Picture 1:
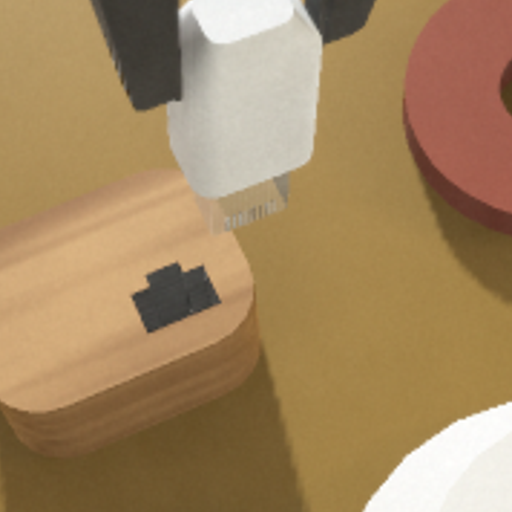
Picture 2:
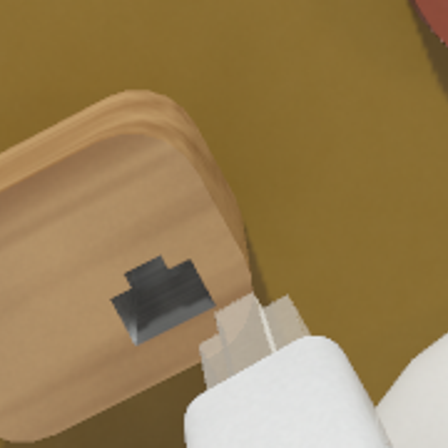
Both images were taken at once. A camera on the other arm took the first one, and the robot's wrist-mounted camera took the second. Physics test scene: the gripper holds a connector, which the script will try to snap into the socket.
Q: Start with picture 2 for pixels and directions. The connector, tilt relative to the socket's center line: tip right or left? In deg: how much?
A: left, 3.9°
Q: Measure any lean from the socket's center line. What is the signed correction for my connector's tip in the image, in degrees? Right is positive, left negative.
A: 3.9°
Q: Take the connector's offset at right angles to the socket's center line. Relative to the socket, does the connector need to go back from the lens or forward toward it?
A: Back from the lens, 5.1 mm.
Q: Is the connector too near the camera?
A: Yes
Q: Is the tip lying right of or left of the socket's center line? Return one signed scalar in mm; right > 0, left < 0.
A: 11.3
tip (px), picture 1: [240, 204]
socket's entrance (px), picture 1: [175, 298]
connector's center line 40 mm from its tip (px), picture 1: [242, 29]
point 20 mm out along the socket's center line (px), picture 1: [160, 238]
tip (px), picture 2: [257, 343]
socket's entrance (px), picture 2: [162, 302]
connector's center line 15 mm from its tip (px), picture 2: [279, 419]
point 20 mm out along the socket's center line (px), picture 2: [160, 387]
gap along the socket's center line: 20.5 mm
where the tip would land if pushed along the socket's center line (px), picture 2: [245, 262]
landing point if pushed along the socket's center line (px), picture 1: [249, 269]
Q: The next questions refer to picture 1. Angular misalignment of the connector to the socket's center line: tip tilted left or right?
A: left
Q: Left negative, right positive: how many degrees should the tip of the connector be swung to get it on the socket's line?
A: 4.2°
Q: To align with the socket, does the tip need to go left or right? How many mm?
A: left, 12.1 mm
